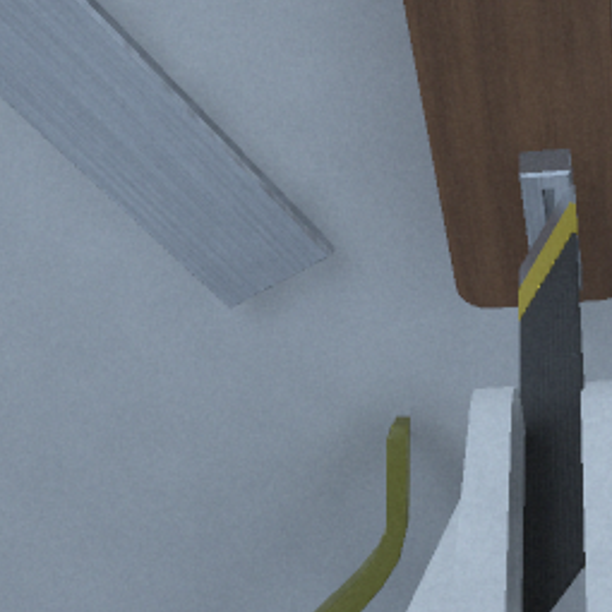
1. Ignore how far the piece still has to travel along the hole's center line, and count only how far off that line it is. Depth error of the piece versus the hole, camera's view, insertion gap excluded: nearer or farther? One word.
nearer

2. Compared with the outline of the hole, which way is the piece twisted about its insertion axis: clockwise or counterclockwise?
It's twisted clockwise.

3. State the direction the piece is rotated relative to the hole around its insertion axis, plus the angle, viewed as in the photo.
clockwise, 30.6°

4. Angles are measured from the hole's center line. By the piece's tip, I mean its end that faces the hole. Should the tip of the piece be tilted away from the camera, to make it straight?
No

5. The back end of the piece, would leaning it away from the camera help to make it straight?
Yes

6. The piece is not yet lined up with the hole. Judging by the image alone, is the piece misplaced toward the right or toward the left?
Toward the left

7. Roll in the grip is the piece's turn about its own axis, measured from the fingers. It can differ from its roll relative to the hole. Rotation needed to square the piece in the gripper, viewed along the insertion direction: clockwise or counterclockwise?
Counterclockwise

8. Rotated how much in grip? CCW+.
-30.6°

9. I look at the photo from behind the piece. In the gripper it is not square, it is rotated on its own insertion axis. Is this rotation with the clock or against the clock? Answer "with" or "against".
with
